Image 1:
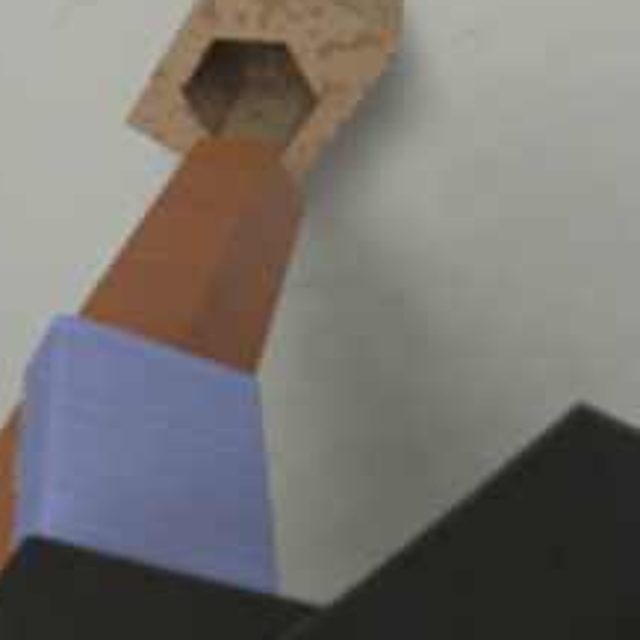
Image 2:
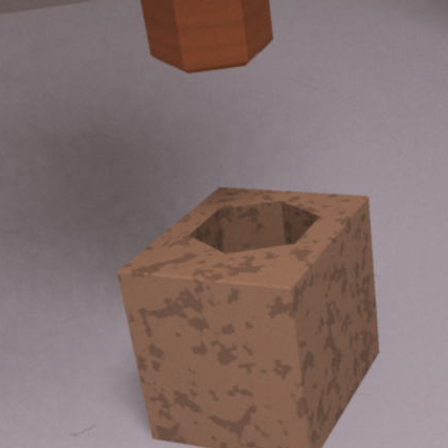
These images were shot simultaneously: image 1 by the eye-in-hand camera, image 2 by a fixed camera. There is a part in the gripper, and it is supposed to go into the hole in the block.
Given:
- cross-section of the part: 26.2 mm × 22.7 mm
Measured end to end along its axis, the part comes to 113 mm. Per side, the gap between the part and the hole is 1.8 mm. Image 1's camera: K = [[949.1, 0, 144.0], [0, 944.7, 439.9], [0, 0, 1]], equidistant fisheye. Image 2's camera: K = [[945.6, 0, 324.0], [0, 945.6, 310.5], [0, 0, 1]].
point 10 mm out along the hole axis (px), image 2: (249, 184)
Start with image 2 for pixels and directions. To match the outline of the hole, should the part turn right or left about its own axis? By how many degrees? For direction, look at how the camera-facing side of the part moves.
0°
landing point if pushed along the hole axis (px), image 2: (237, 221)
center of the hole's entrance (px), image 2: (254, 225)
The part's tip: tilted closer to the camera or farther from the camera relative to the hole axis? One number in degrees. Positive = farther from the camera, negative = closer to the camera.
7
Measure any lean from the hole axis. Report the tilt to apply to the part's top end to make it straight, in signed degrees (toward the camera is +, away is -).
-7°
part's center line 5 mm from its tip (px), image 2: (209, 29)
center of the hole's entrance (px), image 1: (249, 96)
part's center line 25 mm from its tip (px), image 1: (207, 252)
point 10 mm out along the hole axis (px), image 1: (241, 114)
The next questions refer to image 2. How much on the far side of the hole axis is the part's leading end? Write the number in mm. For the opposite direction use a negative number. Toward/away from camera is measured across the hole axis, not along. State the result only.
3.6
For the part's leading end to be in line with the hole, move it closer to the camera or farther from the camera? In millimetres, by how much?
3.6 mm closer
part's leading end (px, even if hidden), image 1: (234, 196)
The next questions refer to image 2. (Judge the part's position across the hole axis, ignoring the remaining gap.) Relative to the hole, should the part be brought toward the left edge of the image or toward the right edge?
It should be brought toward the right edge.
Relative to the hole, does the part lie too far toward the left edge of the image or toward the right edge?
It lies too far toward the left edge.
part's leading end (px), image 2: (213, 52)
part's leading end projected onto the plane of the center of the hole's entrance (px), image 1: (267, 113)
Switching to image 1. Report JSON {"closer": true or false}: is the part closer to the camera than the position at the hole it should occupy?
{"closer": false}
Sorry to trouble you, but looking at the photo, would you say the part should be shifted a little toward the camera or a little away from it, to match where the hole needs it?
toward
